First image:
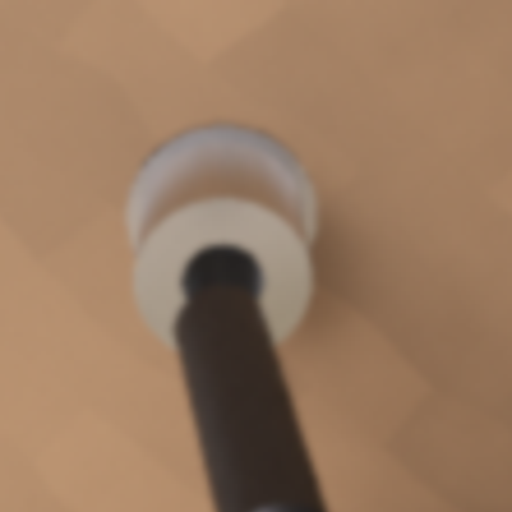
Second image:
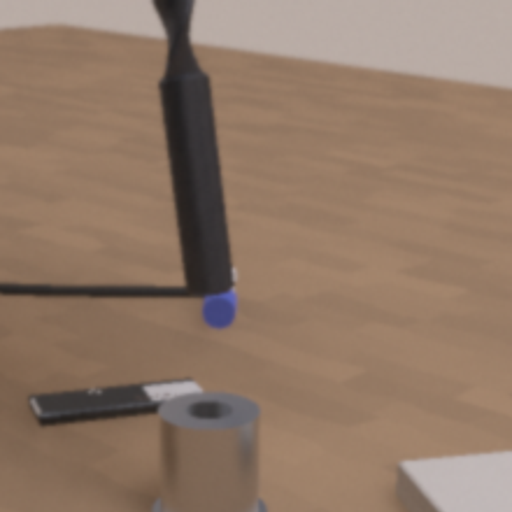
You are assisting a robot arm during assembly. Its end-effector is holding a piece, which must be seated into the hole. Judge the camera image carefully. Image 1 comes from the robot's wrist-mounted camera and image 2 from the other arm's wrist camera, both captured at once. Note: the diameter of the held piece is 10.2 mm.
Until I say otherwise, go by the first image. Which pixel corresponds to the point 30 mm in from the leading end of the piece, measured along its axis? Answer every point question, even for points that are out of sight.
(261, 476)

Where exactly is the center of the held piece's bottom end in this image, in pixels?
(218, 321)

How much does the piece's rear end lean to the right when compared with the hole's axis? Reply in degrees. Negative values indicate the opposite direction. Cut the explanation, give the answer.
7.5

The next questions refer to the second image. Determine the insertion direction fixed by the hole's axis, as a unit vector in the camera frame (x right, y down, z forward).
[-0.02, 0.88, 0.48]

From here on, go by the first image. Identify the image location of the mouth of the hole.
(222, 282)

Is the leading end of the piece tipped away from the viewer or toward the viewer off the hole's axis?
toward

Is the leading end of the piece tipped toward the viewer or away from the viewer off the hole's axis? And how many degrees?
toward, 6.6 degrees

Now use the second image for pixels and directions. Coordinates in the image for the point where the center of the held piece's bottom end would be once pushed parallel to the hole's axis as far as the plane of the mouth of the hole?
(211, 422)

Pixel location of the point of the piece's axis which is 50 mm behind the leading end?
(177, 33)

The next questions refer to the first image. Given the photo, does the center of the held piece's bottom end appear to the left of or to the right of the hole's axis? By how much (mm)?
left, 1 mm

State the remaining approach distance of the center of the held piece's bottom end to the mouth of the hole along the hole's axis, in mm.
29 mm

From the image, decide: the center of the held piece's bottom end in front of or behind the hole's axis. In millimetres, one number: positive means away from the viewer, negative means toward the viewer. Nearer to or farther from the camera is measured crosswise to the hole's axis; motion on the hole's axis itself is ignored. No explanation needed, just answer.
-7

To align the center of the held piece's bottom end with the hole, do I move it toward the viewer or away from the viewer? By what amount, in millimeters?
away, 7 mm

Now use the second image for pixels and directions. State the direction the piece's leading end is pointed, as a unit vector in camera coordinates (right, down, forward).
[0.11, 0.92, 0.37]

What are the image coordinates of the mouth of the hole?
(209, 410)

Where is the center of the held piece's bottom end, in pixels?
(210, 292)

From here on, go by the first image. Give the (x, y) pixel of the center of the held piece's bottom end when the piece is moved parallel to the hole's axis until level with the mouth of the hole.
(218, 231)

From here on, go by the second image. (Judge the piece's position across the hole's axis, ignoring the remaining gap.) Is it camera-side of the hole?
Yes.

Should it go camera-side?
No.
